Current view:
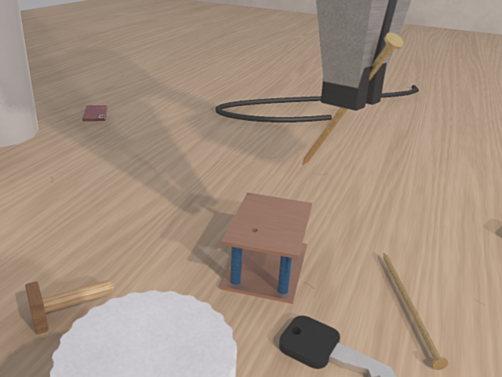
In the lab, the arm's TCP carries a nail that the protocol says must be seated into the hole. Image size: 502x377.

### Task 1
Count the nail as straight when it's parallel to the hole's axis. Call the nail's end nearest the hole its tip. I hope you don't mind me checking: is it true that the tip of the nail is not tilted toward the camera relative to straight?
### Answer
Yes

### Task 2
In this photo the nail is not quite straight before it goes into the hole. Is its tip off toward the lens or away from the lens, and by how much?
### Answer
Away from the lens, 29°

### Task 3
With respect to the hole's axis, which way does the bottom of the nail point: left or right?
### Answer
left

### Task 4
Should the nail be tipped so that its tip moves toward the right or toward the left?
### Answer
Its tip should move toward the right.

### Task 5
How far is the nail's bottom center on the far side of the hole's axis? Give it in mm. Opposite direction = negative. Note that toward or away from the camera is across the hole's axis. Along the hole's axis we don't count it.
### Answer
5.8

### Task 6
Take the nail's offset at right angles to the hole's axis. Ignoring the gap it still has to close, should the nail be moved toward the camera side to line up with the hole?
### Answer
Yes
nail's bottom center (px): (302, 164)
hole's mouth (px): (254, 230)
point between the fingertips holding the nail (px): (350, 102)
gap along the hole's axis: 30.3 mm
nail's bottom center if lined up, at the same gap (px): (258, 167)
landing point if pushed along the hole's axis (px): (295, 226)
